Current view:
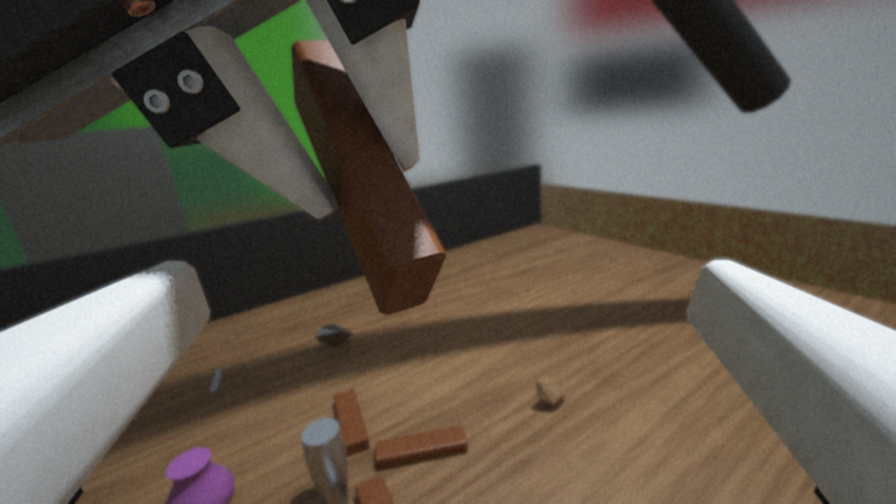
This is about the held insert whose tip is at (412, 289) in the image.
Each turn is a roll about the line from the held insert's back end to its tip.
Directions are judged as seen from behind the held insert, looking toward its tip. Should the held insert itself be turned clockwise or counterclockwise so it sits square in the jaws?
clockwise

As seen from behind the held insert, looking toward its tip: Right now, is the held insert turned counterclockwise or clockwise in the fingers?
counterclockwise

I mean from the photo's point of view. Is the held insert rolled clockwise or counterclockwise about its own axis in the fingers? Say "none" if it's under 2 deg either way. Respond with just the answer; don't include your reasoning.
clockwise

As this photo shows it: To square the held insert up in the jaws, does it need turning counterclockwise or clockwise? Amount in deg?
31 deg counterclockwise

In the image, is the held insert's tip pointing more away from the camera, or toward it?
toward
